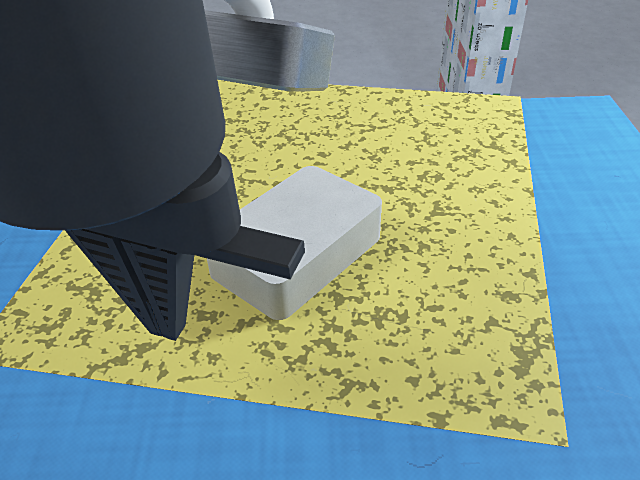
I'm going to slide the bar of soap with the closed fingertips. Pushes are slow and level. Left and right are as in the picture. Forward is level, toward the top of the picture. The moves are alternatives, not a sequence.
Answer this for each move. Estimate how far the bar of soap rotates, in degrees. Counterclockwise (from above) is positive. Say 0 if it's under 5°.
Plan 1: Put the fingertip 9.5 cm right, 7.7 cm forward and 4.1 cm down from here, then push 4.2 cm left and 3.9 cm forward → 42
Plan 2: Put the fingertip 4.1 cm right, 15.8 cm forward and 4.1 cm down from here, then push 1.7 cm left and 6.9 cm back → 10
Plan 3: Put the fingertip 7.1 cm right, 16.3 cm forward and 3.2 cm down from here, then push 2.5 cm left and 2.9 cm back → 9
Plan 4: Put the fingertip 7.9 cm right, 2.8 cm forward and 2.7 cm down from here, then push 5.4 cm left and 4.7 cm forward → -33
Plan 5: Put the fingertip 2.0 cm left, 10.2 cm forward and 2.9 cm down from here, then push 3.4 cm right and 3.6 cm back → 24
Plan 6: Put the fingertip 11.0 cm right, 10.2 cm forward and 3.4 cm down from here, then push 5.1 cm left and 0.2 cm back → 21
